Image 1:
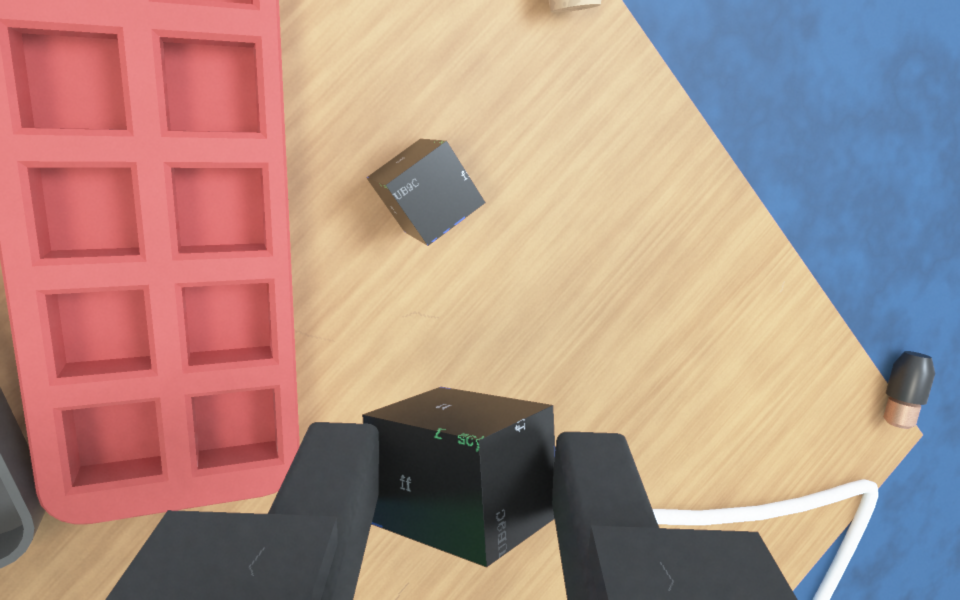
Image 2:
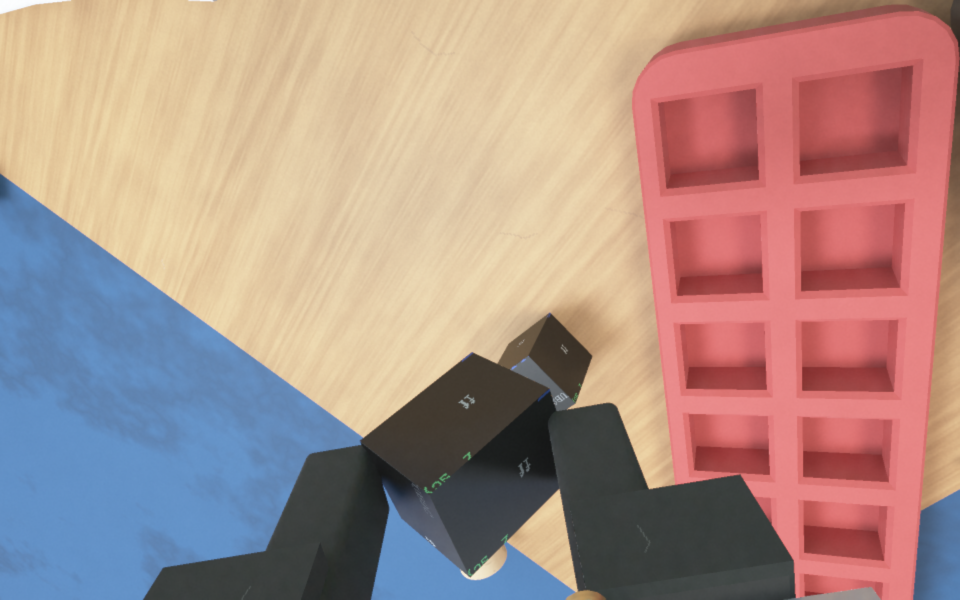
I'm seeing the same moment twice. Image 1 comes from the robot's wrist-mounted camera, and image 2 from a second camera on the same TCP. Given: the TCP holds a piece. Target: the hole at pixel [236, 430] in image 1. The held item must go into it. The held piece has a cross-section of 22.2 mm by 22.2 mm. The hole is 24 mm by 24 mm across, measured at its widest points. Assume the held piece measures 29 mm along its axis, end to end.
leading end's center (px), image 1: [407, 452]
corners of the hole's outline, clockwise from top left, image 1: [190, 399], [274, 390], [278, 460], [197, 472]
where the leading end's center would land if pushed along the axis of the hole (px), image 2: [597, 247]
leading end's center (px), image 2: [523, 410]
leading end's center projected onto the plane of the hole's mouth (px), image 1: [342, 336]
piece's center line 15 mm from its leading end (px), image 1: [463, 466]

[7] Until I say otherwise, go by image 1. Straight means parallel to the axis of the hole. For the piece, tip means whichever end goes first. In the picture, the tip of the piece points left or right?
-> left

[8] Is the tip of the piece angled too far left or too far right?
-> Too far left
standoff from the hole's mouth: 81.6 mm

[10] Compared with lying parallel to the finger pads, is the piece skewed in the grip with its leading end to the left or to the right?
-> left

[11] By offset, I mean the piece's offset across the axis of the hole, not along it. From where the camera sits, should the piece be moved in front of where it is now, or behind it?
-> behind

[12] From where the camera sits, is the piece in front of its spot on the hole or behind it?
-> in front
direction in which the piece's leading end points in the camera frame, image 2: [0.72, -0.54, 0.45]
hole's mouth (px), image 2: [708, 143]

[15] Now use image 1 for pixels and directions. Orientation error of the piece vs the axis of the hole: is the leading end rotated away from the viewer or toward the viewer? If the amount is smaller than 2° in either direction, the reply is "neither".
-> away

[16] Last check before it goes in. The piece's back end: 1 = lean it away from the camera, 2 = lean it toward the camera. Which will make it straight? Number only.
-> 1
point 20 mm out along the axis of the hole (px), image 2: [704, 165]
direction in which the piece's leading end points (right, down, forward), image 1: [-0.77, -0.04, 0.63]
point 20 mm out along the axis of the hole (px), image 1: [237, 460]
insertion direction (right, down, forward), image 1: [-0.35, -0.24, 0.91]

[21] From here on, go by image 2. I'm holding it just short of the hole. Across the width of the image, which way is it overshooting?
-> To the left.

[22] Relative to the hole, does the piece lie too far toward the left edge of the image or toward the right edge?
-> It lies too far toward the left edge.
